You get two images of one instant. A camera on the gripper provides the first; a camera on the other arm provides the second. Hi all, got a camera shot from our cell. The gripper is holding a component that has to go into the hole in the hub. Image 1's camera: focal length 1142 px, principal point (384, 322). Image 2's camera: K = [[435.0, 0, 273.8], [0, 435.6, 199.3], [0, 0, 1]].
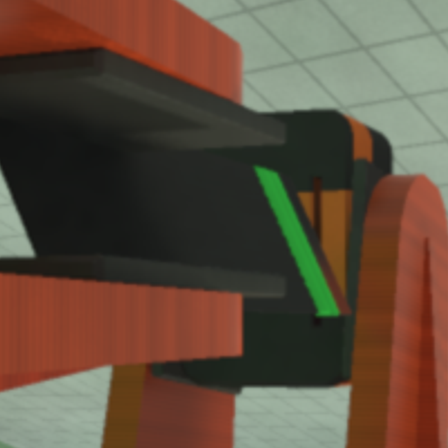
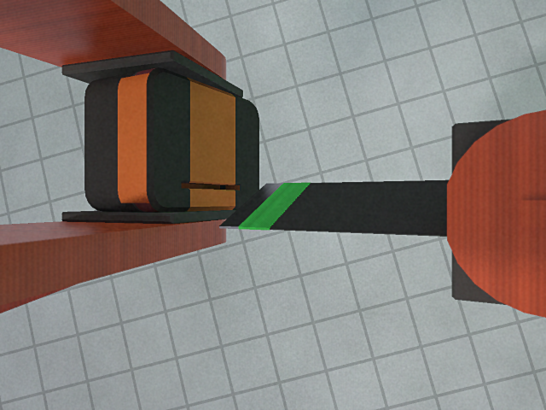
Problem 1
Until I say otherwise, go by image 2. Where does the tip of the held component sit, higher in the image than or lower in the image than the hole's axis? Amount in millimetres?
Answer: lower, 3 mm
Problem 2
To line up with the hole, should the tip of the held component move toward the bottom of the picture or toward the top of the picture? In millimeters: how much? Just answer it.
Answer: up, 3 mm
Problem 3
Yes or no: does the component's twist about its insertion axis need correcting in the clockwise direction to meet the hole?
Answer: Yes
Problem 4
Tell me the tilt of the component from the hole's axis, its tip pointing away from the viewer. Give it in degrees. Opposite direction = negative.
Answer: 0
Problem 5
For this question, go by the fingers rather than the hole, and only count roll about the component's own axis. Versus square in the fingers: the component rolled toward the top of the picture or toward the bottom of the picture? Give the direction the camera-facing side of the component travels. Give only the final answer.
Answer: down
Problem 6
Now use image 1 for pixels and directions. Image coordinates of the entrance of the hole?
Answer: (316, 251)
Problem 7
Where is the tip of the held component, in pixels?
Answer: (319, 245)
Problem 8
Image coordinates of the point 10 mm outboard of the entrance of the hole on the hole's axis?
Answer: (283, 245)
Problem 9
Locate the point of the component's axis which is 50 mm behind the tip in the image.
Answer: (73, 200)
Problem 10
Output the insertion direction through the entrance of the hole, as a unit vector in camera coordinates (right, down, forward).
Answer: [0.33, 0.01, 0.94]
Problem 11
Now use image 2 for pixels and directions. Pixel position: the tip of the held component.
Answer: (244, 203)
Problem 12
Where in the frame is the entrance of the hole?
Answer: (214, 186)
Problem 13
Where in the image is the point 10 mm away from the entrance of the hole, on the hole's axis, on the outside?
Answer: (257, 185)
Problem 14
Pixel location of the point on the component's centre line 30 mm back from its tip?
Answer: (406, 204)
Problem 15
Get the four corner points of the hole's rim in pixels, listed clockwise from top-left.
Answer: (182, 182), (240, 185), (240, 190), (182, 188)
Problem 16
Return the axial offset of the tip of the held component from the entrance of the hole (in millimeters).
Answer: 7 mm
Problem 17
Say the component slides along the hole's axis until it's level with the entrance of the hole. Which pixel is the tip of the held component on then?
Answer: (214, 203)
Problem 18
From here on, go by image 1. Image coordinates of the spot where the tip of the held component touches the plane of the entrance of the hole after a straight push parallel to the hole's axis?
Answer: (341, 249)
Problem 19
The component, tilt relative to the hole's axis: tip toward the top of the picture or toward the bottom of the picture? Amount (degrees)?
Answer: 0°
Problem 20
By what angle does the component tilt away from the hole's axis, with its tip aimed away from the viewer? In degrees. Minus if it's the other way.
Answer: 0
